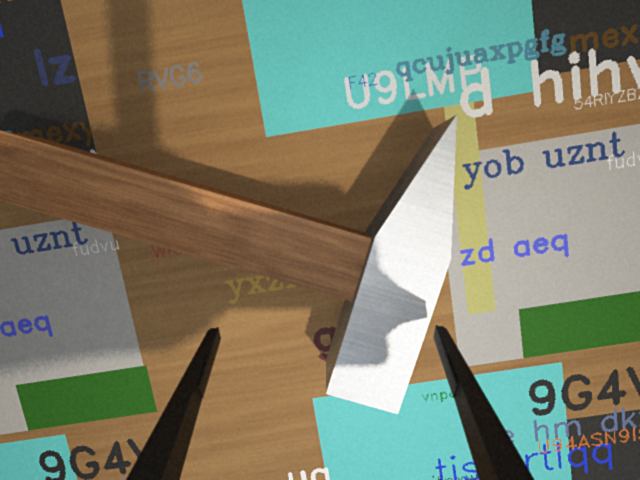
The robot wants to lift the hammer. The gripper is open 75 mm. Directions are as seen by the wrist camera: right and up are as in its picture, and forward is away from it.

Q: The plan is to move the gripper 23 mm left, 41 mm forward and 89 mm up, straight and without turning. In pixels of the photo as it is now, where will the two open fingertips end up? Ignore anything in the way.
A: (193, 116) and (355, 114)

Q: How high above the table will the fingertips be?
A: -14 mm

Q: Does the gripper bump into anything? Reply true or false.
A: true
